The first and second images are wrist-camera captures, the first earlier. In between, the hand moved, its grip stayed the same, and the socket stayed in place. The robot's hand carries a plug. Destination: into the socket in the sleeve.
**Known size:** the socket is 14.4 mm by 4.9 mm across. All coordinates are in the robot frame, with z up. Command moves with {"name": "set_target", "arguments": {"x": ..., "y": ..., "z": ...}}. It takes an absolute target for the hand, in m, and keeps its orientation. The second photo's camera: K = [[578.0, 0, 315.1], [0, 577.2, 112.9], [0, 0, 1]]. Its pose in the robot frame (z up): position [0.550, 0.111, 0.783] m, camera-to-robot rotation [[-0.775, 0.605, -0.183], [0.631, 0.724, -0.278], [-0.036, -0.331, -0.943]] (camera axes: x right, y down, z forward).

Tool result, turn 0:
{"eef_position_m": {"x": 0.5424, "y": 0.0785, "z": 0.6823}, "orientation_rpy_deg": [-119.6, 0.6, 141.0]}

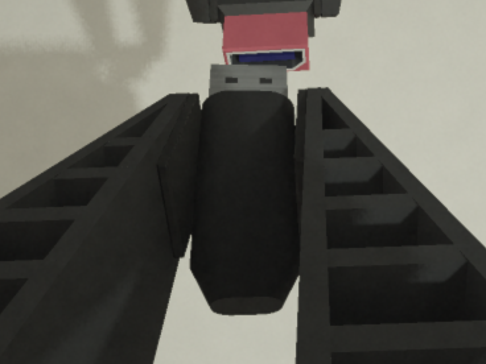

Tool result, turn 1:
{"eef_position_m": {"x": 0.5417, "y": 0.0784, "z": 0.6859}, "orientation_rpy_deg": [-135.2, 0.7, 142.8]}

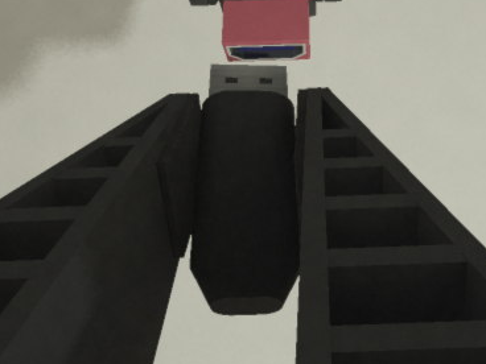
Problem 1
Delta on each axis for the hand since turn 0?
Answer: {"x": -0.0007, "y": -0.0001, "z": 0.0036}
